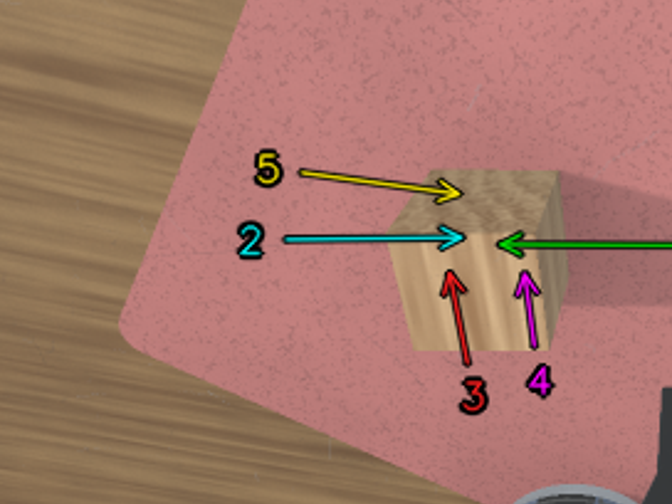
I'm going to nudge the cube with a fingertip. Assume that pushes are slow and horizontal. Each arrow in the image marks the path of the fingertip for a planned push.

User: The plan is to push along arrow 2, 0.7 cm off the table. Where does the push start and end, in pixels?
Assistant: From (285, 239) to (461, 237)

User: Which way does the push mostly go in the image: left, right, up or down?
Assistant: right

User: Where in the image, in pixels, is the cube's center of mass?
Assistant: (488, 257)

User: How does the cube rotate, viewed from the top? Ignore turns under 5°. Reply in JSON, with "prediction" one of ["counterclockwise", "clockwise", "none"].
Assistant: {"prediction": "none"}
